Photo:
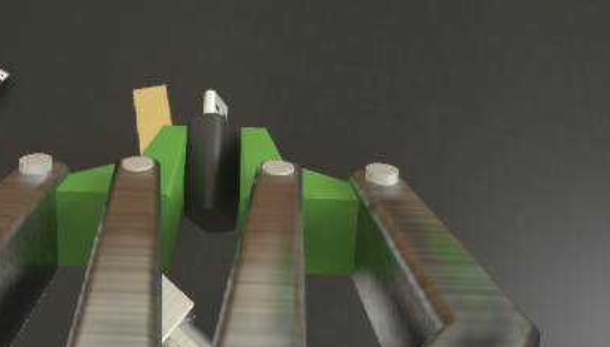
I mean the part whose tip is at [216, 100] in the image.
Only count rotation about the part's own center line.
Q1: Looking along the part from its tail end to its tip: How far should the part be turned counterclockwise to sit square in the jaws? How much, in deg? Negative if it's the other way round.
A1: -23.9
